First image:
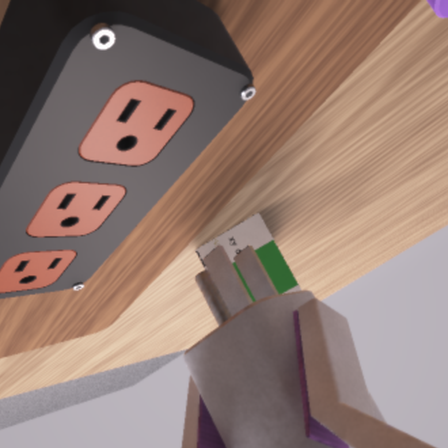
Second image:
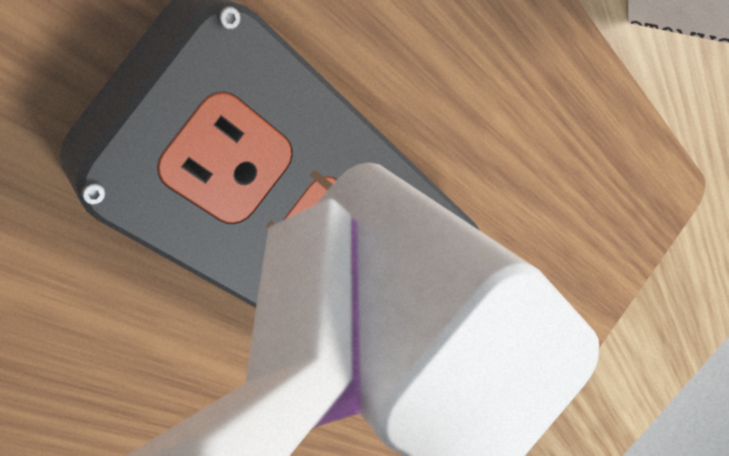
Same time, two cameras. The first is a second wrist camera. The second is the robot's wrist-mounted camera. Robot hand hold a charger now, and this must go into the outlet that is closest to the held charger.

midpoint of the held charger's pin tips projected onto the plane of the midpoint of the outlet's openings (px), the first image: [145, 130]
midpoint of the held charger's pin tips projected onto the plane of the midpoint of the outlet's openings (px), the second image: [235, 151]
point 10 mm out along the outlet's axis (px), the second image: [243, 174]

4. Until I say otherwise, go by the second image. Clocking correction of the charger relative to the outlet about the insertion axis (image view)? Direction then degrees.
CCW 2 deg
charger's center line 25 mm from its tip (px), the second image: [379, 276]

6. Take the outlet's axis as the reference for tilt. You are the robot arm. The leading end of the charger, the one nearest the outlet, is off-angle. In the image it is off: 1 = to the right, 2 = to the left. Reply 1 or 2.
1

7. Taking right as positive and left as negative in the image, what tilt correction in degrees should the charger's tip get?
-2°
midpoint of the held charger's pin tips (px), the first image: [215, 262]

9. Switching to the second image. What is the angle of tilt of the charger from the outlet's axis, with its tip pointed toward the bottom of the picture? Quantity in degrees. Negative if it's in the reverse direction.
0
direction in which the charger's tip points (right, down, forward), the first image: [-0.46, -0.87, 0.20]
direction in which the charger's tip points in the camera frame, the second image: [-0.48, -0.40, 0.78]
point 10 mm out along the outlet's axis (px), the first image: [153, 158]
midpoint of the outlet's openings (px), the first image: [137, 128]
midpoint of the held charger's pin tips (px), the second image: [316, 219]

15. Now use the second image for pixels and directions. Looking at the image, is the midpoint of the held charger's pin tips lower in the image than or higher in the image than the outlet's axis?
higher

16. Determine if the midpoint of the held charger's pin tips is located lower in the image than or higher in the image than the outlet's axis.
higher
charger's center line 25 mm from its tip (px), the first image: [258, 344]
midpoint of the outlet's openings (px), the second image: [228, 161]
